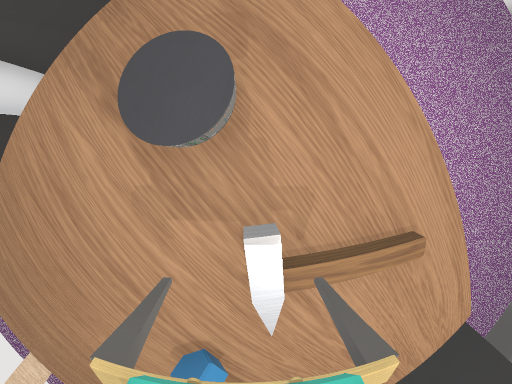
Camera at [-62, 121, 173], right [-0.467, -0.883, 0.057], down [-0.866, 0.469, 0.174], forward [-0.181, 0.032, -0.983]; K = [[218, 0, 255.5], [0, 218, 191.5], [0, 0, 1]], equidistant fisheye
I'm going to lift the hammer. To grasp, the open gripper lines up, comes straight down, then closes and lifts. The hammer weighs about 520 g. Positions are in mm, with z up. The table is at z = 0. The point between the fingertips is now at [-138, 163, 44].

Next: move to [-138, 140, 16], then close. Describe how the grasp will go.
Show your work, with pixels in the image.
Open fingertips: [203, 250] and [327, 248]
Their height above the table: 16 mm
Way in: clear.
The fingers overlap it by 11 mm from their tips.
Width at the pads: 26 mm
Once gripped, the pads press on it about 5° from head-on.
Weight: about 520 g
Center of mass: [274, 275], 27 mm horizontally from the middle of where it's gripped
The pads can hold that.
Answer: It's held firmly, and lifts cleanly.
